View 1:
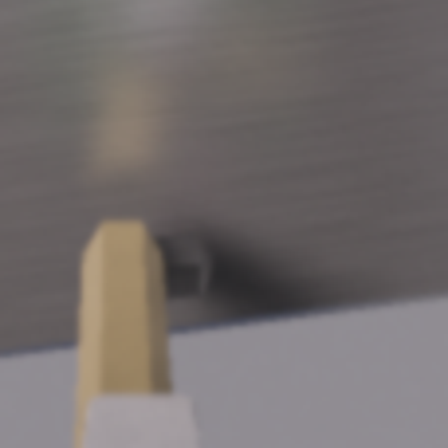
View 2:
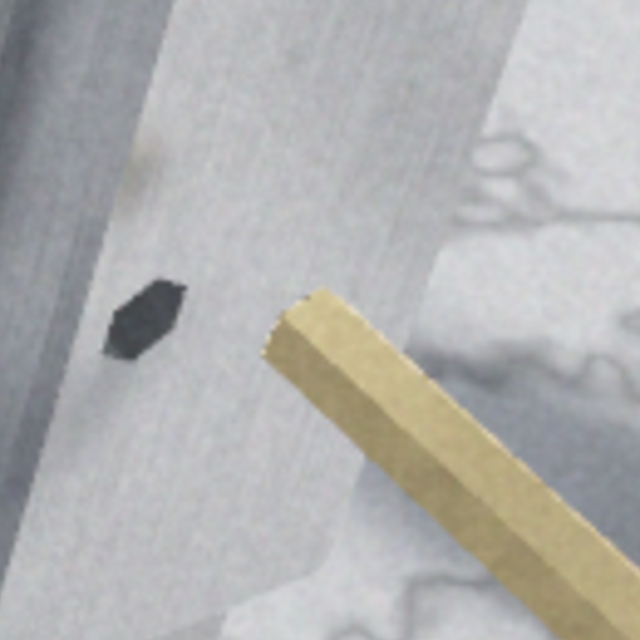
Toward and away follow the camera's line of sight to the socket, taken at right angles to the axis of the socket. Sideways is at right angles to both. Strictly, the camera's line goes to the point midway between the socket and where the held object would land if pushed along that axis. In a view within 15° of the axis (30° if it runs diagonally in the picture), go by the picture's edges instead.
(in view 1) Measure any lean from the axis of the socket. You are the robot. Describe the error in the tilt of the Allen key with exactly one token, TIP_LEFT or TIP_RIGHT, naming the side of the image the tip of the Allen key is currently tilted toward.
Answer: TIP_LEFT
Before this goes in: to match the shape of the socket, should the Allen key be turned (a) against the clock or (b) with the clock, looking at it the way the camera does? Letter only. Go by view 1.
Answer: a
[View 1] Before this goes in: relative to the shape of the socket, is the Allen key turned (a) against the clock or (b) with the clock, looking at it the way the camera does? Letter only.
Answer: b
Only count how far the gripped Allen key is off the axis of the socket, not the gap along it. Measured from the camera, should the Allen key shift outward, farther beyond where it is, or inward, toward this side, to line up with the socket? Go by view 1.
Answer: Outward
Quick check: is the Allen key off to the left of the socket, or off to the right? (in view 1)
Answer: It's off to the left.
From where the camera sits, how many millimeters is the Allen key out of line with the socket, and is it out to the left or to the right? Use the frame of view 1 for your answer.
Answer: 6.4 mm, to the left
